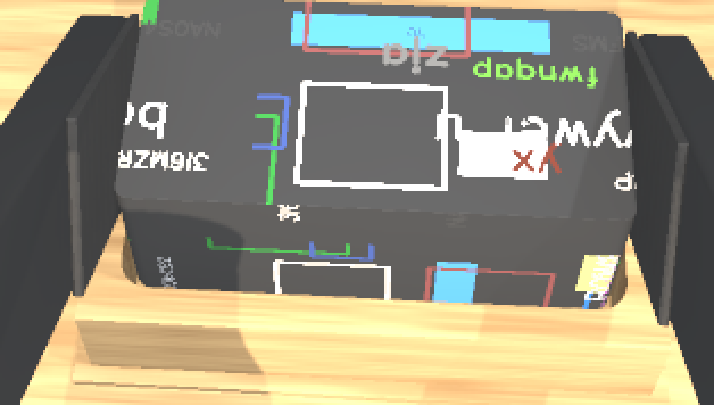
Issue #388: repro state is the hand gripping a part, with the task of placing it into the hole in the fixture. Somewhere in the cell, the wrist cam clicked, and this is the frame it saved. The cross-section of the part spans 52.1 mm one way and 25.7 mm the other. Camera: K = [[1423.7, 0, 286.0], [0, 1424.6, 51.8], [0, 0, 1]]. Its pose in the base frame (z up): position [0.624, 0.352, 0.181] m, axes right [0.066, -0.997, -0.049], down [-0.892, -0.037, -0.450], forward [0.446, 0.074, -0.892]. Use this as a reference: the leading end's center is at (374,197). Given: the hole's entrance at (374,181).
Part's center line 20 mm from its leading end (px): (376,101)
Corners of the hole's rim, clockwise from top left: (151,65), (613,83), (629,312), (116,287)
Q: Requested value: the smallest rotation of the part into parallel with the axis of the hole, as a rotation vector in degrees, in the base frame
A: [0, 0, 0]
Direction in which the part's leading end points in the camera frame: [0.04, 0.58, 0.81]
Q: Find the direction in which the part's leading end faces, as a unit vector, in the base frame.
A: [-0.15, 0.00, -0.99]
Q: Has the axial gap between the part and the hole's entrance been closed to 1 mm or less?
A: Yes
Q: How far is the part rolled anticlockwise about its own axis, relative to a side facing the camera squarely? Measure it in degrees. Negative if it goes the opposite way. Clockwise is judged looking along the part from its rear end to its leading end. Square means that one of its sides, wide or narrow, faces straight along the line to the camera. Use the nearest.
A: -0.9
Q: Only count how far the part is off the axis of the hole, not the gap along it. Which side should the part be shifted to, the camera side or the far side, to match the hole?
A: The far side, 2.2 mm.
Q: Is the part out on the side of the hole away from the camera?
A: No
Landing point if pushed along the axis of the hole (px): (373,197)
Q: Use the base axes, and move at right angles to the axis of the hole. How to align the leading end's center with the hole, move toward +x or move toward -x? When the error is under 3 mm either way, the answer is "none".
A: none
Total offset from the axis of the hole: 2.2 mm
